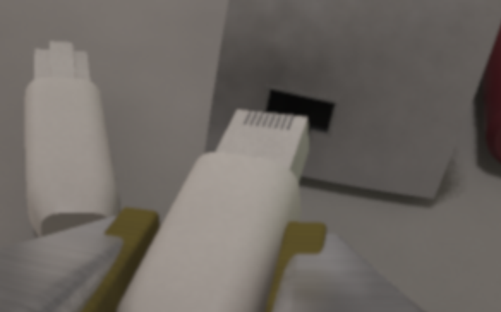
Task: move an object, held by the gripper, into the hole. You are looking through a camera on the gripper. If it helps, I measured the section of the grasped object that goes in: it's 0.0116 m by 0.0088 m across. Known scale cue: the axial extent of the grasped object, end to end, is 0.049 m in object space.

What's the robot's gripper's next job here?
Swing the object's back end 7° right and 3° closer to the camera, pivoting on its tip. Roll it 13° clockwise, as seen from its back end. Move the object 0.38 cm right and 0.49 cm farther from the camera. Then push it straight in.
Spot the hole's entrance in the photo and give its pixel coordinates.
[299, 111]
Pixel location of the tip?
[273, 128]
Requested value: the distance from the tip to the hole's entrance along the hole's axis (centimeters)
1.35
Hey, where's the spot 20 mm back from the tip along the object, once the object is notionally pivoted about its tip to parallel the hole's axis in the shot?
[256, 211]
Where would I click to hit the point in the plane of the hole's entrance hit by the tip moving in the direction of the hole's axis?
[283, 86]
